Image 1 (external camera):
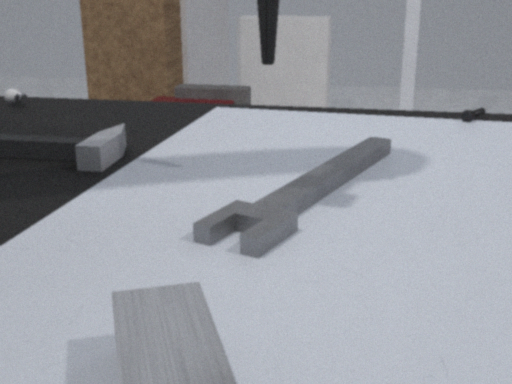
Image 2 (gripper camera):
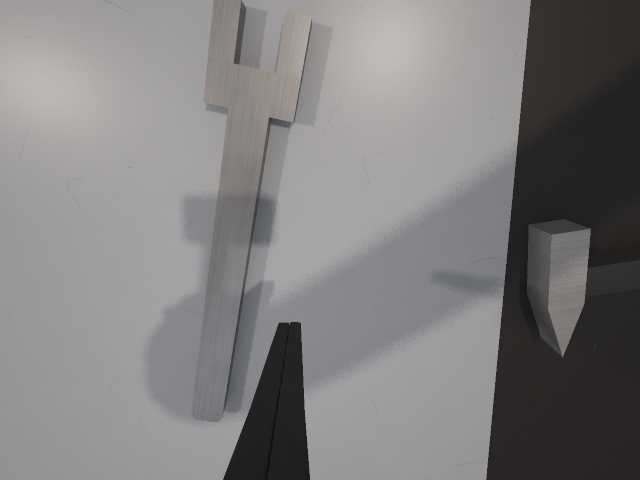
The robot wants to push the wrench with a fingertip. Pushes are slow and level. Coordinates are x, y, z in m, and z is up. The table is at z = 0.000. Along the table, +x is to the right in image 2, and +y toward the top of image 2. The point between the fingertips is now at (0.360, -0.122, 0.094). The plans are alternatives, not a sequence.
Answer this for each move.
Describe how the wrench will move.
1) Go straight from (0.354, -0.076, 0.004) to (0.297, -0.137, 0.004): It slides along with almost no turn.
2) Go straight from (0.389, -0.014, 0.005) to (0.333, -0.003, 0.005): It slides, and turns counterclockwise by about 15° (seen from above).
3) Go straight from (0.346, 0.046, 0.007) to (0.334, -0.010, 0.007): It slides along with almost no turn.
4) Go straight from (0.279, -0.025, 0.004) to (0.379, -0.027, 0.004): It slides, and turns clockwise by about 25° (seen from above).
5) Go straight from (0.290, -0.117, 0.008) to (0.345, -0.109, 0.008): It slides, and turns counterclockwise by about 15° (seen from above).
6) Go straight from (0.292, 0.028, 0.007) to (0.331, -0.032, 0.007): It slides, and turns clockwise by about 10° (seen from above).
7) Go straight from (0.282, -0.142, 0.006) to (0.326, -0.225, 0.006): It slides, and turns counterclockwise by about 15° (seen from above).
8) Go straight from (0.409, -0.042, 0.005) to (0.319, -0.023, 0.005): It slides, and turns counterclockwise by about 15° (seen from above).
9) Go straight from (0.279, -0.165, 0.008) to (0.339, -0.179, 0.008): It slides, and turns counterclockwise by about 20° (seen from above).
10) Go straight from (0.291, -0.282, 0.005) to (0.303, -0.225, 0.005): It slides along with almost no turn.
